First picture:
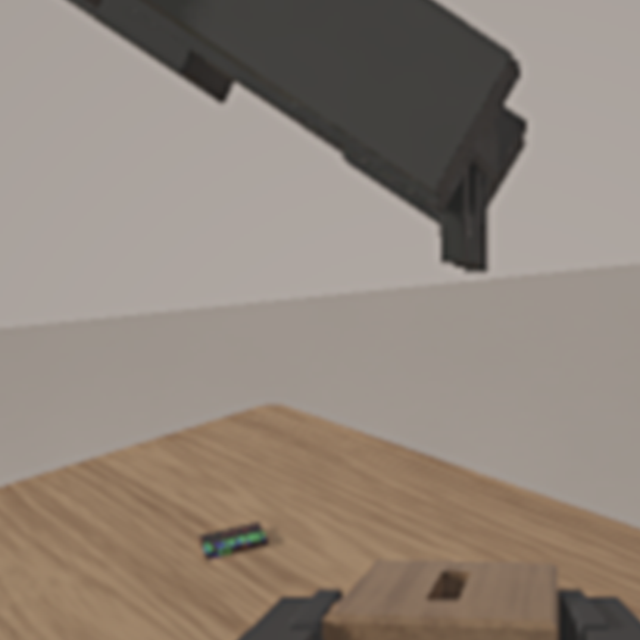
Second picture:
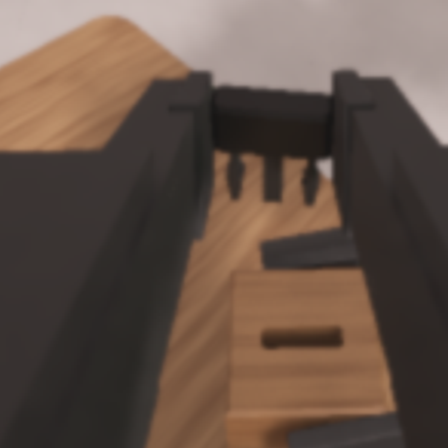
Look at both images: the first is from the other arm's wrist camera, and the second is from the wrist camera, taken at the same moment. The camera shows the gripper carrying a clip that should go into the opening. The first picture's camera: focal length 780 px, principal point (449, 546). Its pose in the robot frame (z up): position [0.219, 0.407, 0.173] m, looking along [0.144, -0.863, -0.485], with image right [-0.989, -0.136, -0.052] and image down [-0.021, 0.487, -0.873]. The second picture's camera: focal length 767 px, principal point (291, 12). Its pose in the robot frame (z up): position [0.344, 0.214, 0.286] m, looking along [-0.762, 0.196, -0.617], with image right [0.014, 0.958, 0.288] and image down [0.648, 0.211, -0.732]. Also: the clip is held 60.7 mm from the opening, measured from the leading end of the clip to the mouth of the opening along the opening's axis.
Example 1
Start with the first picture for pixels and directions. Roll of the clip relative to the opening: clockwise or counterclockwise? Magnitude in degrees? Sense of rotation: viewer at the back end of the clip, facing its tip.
Clockwise, 7.4°
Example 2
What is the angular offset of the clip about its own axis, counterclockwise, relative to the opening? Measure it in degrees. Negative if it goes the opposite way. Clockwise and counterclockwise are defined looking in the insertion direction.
-7.4
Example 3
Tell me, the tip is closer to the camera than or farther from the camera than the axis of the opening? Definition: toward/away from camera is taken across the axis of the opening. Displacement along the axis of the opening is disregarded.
Farther
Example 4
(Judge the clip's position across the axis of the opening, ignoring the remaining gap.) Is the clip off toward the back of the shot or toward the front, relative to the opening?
Toward the back
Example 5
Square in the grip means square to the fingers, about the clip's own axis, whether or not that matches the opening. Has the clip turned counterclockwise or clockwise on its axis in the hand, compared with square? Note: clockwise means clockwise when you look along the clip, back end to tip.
Clockwise
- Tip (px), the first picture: (465, 267)
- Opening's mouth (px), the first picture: (449, 584)
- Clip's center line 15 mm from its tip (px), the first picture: (465, 182)
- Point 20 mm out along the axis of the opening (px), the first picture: (448, 485)
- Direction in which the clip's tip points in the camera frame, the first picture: [0.01, 0.97, 0.23]
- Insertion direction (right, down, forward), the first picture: [0.01, 0.97, 0.23]
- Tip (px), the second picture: (273, 194)
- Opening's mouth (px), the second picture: (302, 337)
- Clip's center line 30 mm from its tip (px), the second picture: (272, 104)
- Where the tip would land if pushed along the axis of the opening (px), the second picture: (274, 327)
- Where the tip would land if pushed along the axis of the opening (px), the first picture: (467, 575)
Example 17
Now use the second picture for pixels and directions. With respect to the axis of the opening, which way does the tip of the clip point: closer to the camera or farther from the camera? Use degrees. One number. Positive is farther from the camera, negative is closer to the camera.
0.0
